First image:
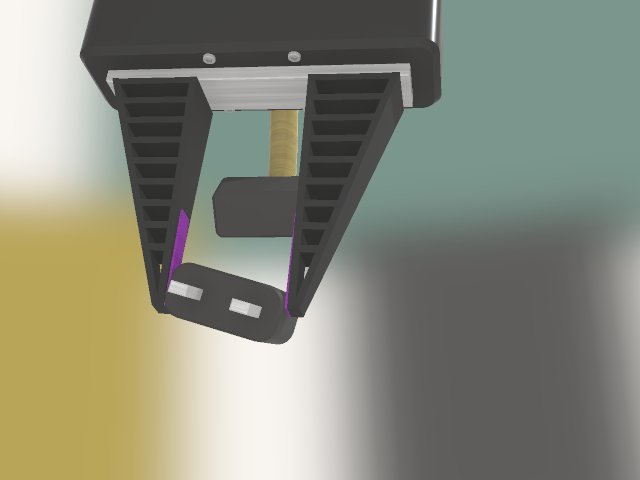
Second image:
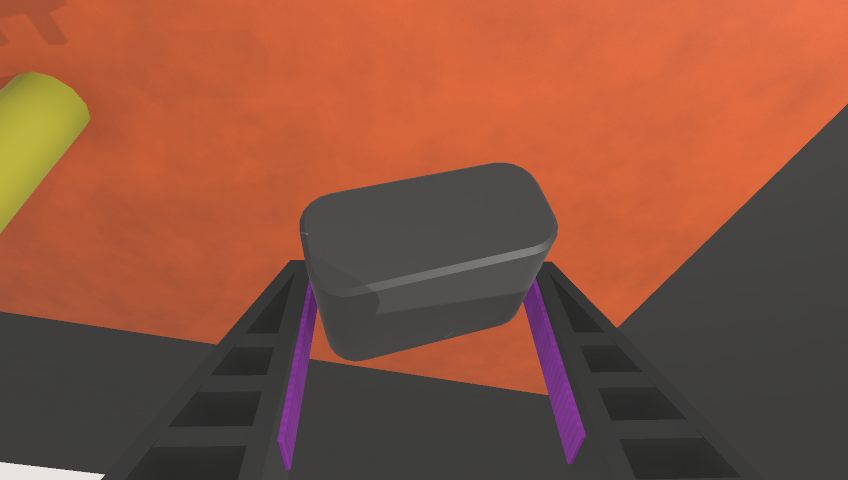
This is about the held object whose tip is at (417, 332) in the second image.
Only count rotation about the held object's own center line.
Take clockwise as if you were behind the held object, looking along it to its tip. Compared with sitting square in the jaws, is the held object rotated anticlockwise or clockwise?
Anticlockwise

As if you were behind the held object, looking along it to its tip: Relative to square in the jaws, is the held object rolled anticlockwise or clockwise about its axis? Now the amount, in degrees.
15° anticlockwise

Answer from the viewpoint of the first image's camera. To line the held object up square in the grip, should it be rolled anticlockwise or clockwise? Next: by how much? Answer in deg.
15° anticlockwise

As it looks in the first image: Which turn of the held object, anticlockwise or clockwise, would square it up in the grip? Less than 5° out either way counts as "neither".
Anticlockwise
